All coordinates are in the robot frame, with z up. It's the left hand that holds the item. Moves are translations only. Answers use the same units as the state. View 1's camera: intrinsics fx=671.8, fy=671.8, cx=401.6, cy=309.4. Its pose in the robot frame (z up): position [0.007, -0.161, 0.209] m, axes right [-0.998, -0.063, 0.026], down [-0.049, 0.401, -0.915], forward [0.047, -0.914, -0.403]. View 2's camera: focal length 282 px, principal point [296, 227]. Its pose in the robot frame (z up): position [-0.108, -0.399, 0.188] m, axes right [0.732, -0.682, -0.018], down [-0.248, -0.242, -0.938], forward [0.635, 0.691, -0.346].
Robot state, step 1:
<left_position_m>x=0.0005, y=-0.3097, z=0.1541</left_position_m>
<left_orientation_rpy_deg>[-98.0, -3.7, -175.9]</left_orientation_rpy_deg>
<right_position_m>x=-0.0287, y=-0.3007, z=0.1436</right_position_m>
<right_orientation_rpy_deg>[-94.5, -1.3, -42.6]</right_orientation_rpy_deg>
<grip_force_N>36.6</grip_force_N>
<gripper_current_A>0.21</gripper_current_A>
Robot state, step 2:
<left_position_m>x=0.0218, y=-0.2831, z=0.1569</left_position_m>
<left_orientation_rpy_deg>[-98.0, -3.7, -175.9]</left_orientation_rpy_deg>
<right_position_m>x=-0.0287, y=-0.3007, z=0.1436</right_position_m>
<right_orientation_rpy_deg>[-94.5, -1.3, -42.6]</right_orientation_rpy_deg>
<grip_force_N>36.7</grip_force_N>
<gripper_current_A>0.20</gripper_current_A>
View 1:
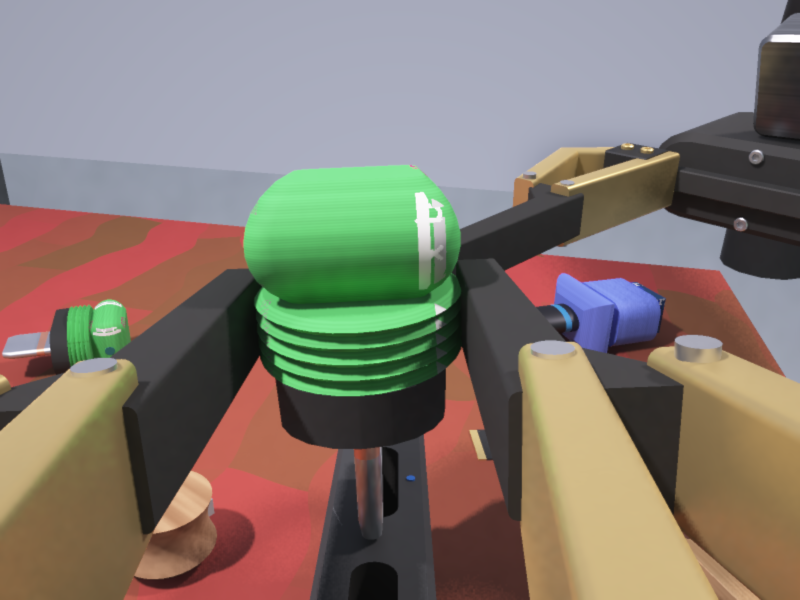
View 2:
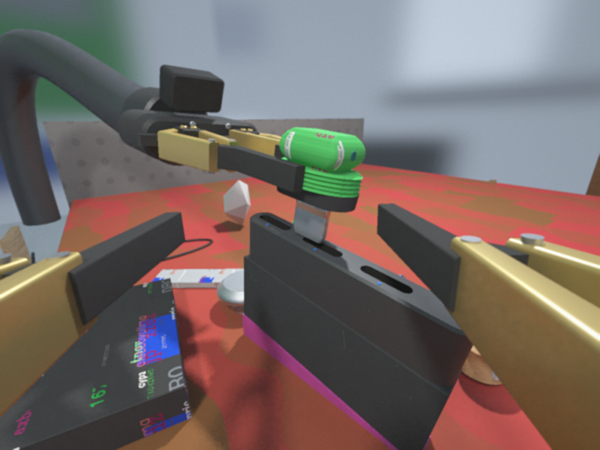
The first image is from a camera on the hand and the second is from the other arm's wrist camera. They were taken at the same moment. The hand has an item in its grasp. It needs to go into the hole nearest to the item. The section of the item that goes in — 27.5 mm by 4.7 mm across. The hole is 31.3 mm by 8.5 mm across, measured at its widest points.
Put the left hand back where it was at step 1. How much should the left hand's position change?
x=-0.0213, y=-0.0266, z=-0.0028
